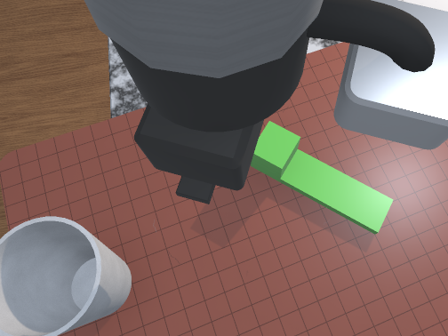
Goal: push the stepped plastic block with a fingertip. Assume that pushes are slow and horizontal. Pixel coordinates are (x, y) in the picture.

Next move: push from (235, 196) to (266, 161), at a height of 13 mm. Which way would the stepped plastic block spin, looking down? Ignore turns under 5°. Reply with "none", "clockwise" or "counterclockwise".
clockwise
